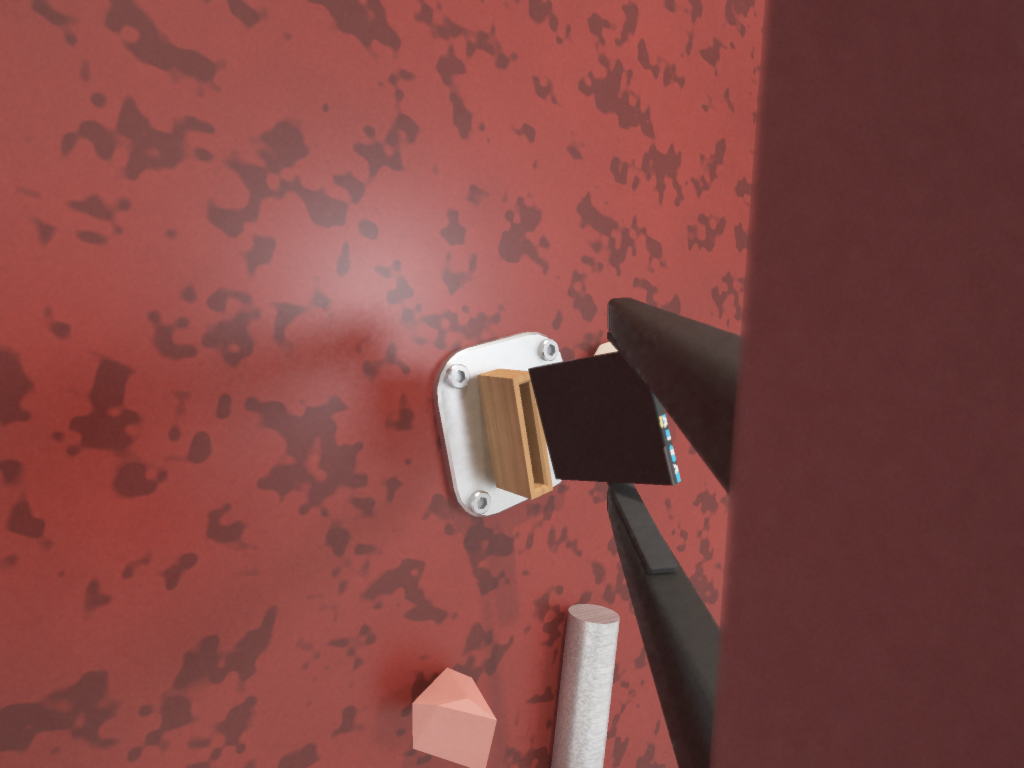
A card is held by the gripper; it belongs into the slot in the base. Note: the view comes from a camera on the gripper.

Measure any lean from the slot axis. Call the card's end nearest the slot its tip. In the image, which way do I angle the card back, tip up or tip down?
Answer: Tip up
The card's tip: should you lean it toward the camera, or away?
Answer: toward
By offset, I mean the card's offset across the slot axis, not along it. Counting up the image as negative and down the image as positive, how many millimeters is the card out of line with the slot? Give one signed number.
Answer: -3.3 mm
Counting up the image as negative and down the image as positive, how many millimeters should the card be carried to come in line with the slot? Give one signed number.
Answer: +3.3 mm
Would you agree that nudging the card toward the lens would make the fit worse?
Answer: Yes
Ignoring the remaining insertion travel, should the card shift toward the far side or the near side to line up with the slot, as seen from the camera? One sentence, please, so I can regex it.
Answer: It should shift toward the far side.
